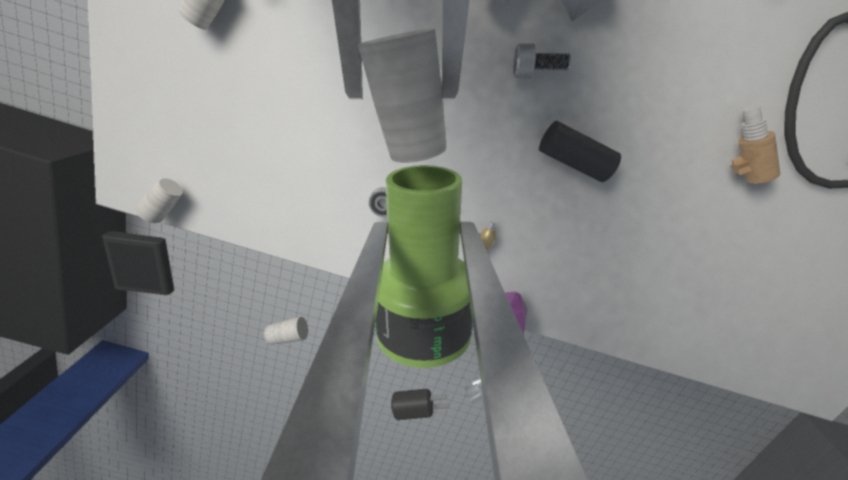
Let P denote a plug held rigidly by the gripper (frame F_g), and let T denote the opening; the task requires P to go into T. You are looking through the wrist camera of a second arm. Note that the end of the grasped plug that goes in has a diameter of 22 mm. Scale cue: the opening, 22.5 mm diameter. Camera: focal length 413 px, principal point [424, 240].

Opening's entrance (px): [424, 177]
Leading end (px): [418, 152]
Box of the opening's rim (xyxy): [391, 166, 456, 190]
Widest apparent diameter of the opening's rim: 64 px
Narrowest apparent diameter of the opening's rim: 24 px
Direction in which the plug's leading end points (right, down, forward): [0.18, 0.86, 0.48]
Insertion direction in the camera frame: [0.00, 0.87, 0.50]
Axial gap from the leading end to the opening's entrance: 9.1 mm
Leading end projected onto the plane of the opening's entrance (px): [418, 177]

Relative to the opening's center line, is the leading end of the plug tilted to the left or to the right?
Right

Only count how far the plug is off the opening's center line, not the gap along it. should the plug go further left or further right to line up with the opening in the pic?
further right

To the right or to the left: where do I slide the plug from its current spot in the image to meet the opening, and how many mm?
To the right, 1.8 mm
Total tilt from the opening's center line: 10°
